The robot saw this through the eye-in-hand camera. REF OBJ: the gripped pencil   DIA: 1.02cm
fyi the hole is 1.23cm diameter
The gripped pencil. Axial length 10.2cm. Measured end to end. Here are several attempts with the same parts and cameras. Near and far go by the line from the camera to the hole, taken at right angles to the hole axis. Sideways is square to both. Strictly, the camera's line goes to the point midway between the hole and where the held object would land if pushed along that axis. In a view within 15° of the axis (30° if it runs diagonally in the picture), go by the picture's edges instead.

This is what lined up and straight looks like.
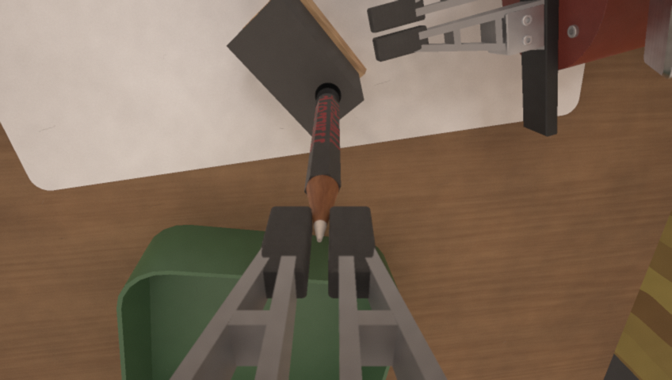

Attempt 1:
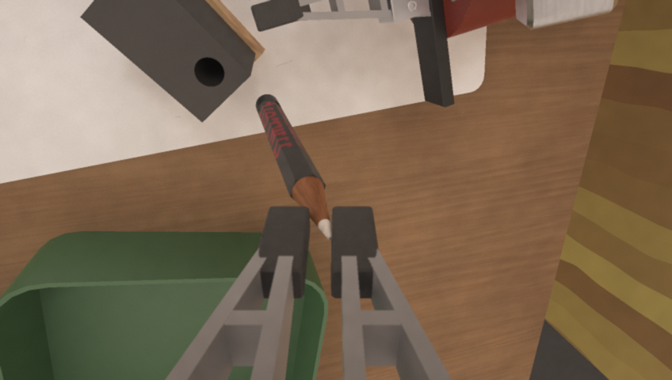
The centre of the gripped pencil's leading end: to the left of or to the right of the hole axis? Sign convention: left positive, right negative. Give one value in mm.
-27
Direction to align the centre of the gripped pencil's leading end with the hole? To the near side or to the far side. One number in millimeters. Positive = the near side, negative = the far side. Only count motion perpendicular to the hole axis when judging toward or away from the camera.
5
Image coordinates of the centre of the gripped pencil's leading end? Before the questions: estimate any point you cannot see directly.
(267, 104)

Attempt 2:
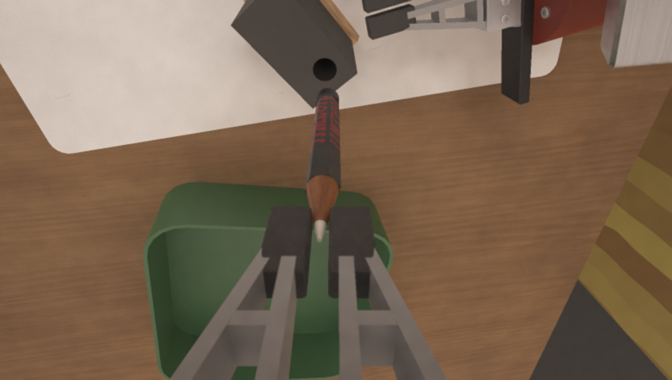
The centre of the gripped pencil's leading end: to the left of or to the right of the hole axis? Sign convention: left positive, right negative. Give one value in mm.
-1
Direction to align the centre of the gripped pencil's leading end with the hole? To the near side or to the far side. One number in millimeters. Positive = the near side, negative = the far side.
1
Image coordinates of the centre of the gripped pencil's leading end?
(327, 98)

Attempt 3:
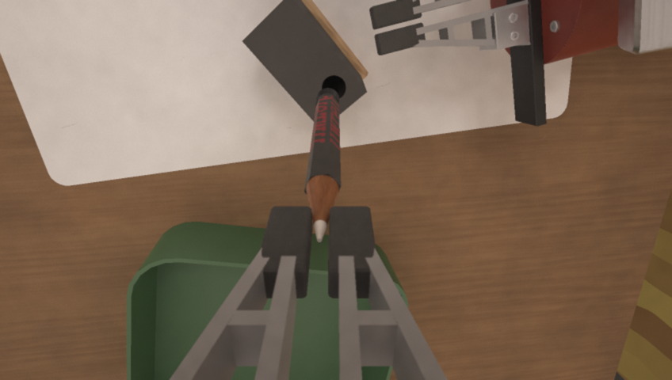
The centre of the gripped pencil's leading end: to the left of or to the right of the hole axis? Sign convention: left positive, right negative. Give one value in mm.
3
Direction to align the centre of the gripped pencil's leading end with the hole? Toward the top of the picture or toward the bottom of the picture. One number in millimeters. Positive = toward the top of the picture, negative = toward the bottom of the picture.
1
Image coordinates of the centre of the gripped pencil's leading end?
(327, 98)

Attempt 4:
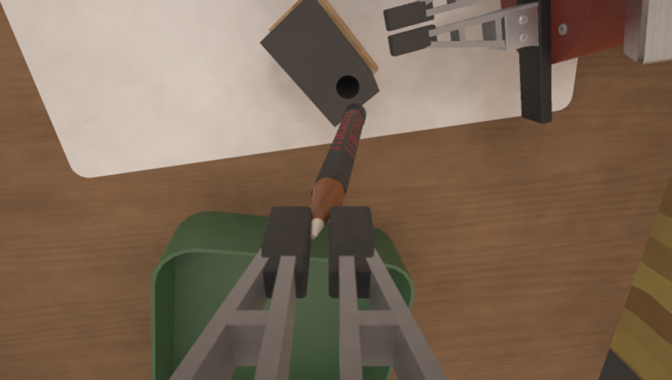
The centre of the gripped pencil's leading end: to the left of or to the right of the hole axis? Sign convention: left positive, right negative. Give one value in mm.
-3
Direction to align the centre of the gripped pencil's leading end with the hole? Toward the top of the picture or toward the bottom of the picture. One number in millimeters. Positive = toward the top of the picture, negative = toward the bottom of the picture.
5
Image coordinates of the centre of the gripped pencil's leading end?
(355, 113)

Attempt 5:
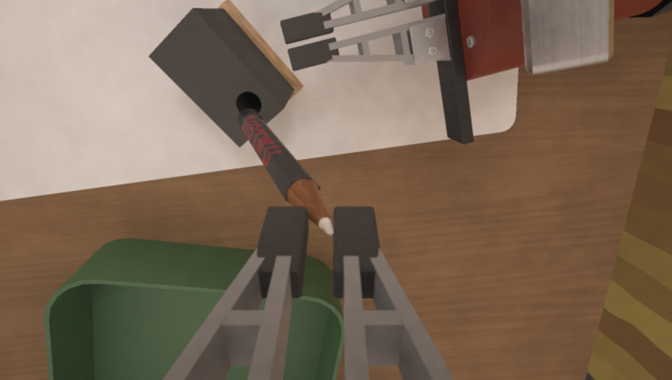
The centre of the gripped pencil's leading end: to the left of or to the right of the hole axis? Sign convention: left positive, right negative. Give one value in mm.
-3
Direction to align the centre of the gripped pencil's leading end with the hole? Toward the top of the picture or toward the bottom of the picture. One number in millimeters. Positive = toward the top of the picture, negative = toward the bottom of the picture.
3
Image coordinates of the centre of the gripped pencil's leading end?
(248, 119)

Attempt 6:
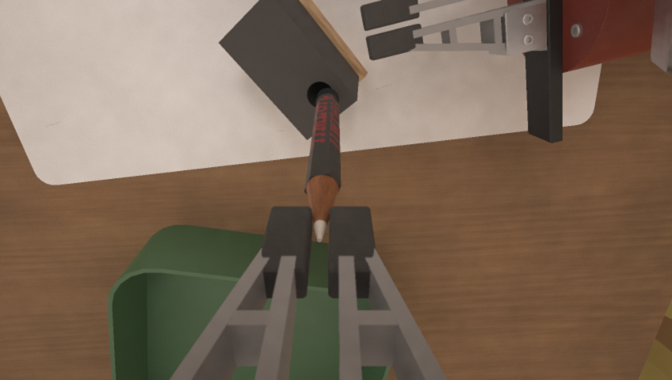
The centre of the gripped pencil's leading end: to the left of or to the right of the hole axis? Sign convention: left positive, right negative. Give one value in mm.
-4
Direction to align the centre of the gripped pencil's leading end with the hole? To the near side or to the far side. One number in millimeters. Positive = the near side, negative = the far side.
0
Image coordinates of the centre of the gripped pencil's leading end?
(327, 98)

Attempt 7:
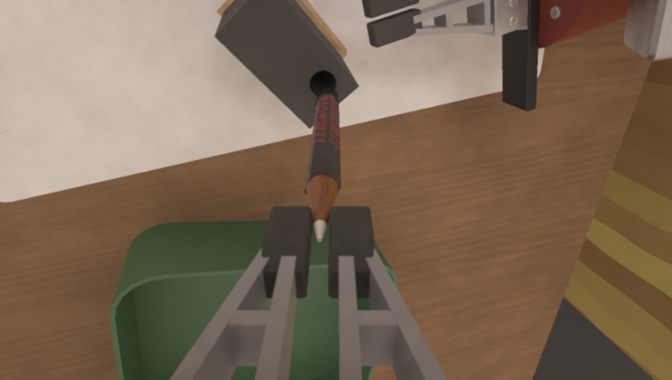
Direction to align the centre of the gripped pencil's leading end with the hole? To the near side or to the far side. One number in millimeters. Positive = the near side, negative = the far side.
6
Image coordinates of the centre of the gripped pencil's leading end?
(327, 98)
